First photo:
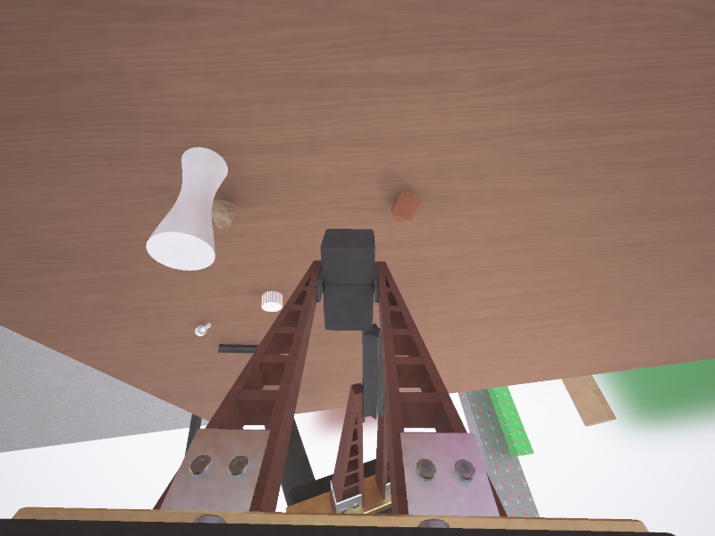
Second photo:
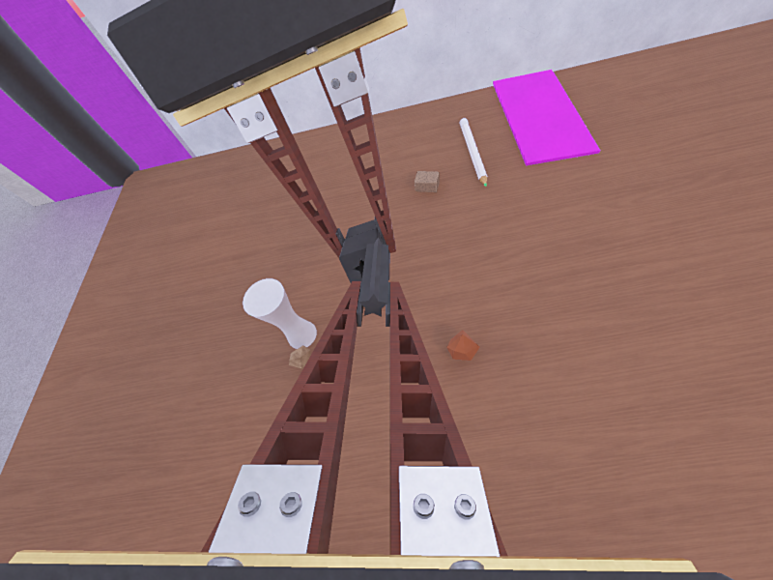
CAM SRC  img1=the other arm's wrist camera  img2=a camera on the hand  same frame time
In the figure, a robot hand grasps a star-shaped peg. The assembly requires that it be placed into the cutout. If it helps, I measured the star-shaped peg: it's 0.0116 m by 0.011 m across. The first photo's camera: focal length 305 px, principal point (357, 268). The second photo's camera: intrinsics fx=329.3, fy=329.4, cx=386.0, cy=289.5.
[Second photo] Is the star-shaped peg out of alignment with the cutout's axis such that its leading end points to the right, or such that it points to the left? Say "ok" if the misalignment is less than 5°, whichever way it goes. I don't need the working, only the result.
ok

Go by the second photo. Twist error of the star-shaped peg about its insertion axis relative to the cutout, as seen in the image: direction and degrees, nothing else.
clockwise 23°

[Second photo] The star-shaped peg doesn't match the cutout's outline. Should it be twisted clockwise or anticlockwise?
anticlockwise

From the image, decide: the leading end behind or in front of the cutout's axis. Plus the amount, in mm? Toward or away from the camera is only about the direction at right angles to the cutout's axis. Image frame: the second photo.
14.4 mm in front

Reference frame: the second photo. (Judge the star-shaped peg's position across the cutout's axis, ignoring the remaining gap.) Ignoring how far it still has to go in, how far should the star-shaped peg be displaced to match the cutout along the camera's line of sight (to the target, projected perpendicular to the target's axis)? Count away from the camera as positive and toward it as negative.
+14.4 mm
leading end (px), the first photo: (373, 330)
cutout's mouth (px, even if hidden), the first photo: (349, 315)
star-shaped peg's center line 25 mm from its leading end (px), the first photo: (372, 369)
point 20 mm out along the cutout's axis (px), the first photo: (349, 346)
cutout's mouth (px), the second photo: (364, 268)
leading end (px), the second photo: (377, 247)
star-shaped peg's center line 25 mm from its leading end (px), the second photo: (376, 269)
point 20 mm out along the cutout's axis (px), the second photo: (361, 287)
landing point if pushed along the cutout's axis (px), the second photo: (377, 247)
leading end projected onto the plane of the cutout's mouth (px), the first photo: (373, 328)
